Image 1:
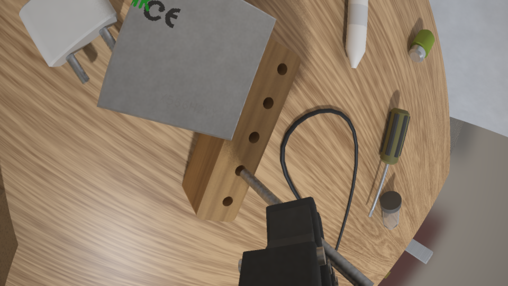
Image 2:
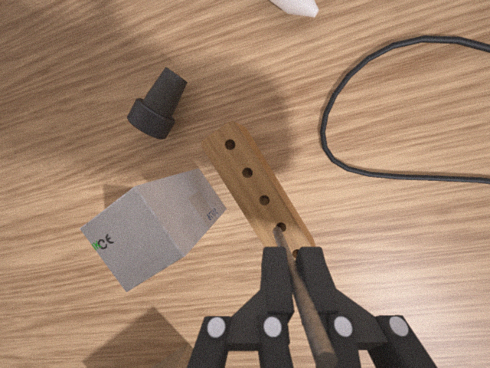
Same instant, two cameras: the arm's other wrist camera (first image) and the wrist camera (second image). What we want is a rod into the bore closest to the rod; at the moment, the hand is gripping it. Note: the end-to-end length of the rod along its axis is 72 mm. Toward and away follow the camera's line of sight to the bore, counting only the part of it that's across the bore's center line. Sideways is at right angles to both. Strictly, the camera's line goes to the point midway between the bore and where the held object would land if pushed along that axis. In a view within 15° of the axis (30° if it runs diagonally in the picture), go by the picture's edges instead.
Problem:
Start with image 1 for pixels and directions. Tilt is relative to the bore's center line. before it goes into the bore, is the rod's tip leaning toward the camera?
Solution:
yes

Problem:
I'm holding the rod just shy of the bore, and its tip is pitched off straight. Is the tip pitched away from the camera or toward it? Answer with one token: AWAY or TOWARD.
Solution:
TOWARD

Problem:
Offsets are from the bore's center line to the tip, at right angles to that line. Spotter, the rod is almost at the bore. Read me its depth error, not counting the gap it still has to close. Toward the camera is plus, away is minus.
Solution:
+2.0 mm

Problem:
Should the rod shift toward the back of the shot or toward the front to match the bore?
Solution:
Toward the back
